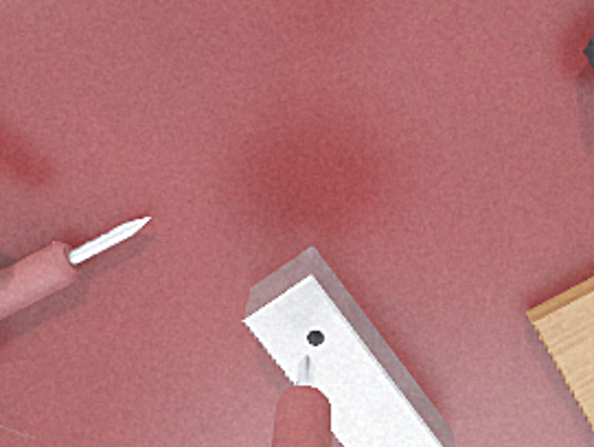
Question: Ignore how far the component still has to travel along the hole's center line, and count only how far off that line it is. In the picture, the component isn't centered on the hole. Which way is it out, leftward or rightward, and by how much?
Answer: Leftward, 2 mm
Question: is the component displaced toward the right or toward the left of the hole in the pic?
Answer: toward the left
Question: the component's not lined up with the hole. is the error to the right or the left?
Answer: to the left
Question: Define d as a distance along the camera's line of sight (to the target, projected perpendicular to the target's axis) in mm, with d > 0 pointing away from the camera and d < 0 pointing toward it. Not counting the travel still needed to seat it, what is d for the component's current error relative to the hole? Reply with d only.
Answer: 3
